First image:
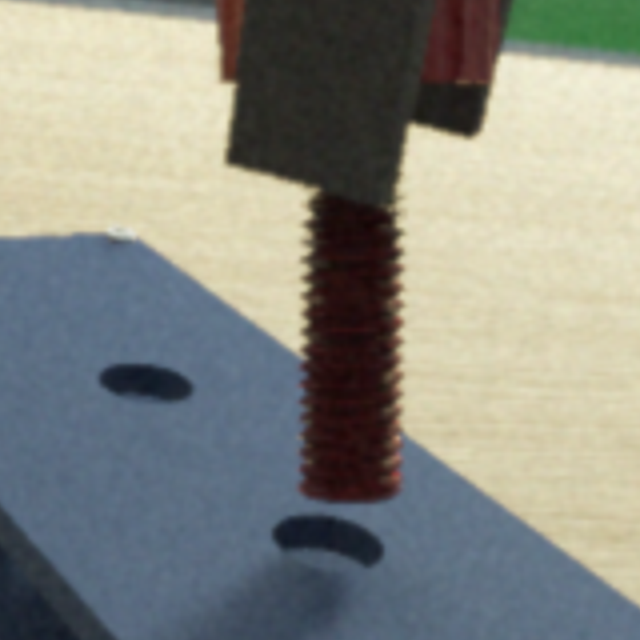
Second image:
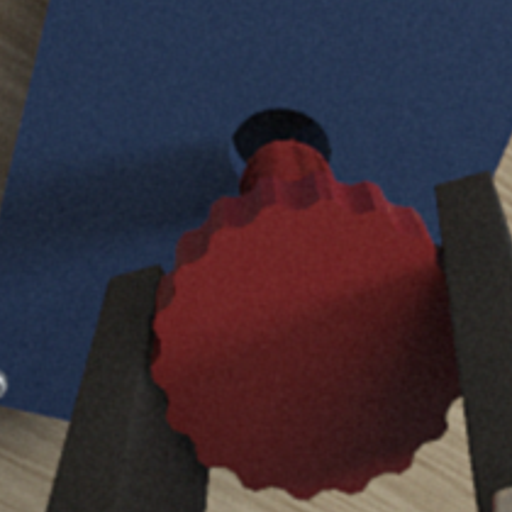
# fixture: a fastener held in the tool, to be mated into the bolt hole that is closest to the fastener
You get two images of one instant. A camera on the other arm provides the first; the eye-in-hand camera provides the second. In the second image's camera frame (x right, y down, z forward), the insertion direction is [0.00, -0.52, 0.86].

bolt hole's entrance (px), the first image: (328, 541)
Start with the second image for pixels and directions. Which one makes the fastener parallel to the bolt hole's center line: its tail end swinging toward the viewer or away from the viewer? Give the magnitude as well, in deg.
away, 16°
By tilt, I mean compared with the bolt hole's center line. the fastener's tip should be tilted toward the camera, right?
yes
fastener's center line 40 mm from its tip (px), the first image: (353, 219)
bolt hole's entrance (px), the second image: (280, 152)
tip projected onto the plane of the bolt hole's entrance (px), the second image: (287, 158)
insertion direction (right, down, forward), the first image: [-0.14, 0.86, 0.49]
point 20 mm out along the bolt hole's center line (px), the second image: (277, 216)
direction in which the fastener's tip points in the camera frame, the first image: [0.01, 0.96, 0.28]
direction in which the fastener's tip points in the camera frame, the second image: [-0.07, -0.27, 0.96]
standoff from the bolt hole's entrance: 8.7 mm
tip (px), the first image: (349, 492)
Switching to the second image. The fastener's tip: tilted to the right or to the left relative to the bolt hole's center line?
left
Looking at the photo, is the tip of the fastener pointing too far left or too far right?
It's pointing too far left.
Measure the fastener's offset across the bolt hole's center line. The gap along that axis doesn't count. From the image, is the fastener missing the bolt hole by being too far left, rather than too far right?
No
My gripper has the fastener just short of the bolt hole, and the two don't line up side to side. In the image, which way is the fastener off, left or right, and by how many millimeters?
Right, 1.3 mm
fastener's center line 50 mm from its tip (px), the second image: (304, 292)
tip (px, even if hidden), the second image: (286, 185)
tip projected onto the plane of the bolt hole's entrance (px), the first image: (339, 542)
